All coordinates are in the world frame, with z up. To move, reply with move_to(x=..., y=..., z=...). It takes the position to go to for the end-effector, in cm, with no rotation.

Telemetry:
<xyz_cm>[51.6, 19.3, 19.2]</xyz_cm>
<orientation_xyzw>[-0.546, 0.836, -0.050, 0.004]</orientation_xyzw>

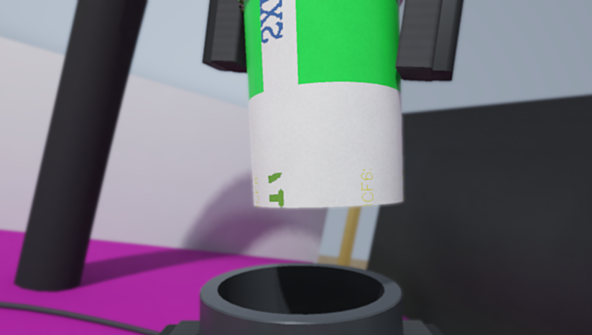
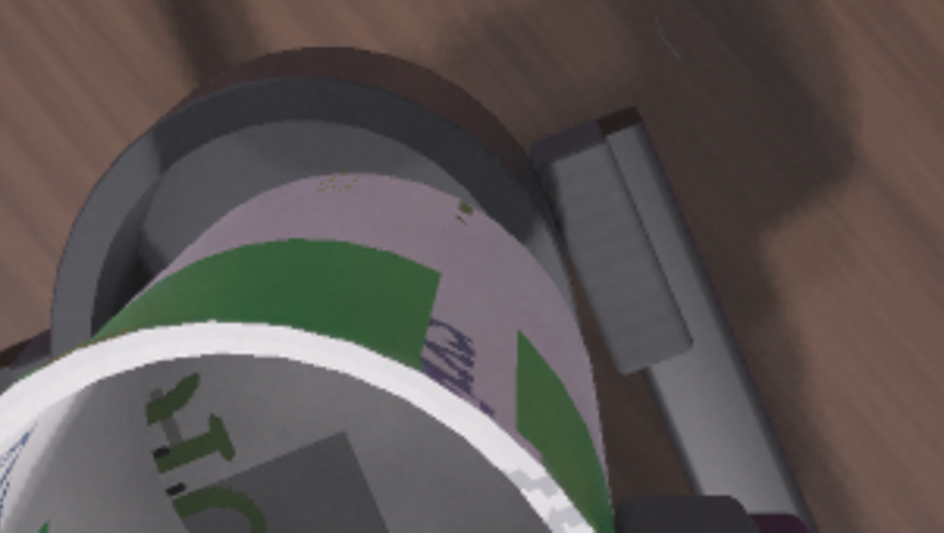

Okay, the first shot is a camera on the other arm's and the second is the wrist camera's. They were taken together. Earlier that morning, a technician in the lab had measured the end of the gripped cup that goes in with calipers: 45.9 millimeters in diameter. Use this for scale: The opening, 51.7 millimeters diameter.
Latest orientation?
[-0.546, 0.836, -0.050, 0.004]

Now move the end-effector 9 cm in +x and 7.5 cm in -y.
move_to(x=60.6, y=11.8, z=19.2)
